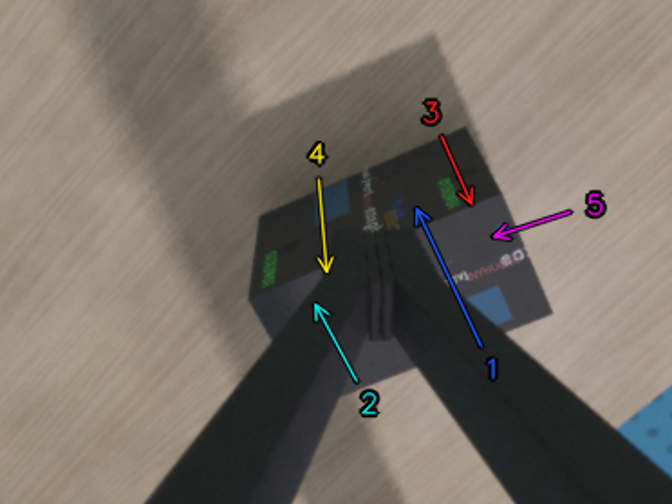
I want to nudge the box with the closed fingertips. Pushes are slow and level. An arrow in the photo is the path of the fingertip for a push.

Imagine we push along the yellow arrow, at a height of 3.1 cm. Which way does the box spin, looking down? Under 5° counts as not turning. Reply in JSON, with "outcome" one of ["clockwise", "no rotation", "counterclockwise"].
{"outcome": "counterclockwise"}
